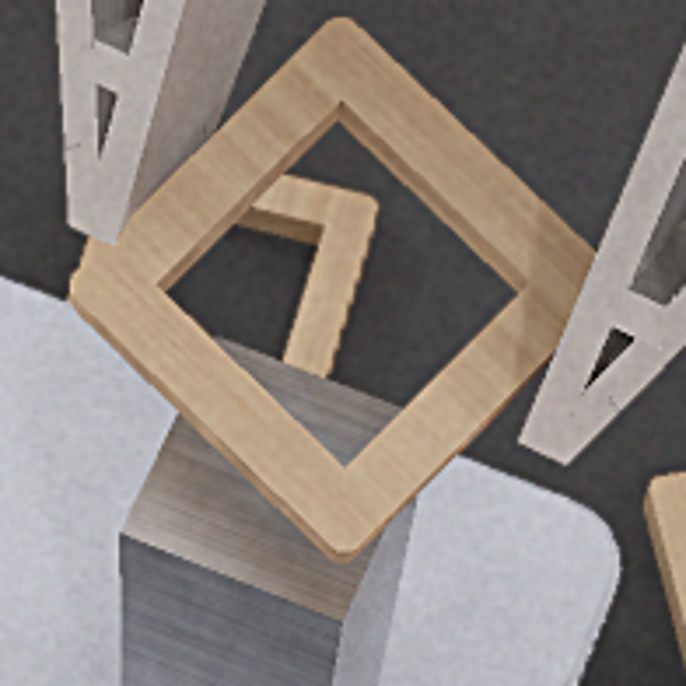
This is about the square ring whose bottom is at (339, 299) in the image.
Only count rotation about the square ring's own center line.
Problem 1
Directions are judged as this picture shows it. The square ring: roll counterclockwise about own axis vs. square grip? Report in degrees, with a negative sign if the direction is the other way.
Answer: -17
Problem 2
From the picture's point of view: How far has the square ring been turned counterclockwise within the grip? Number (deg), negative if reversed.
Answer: -17
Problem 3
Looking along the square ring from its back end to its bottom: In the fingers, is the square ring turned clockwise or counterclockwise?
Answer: Clockwise
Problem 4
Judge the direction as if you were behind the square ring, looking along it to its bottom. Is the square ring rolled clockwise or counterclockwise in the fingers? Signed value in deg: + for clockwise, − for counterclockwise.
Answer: 17
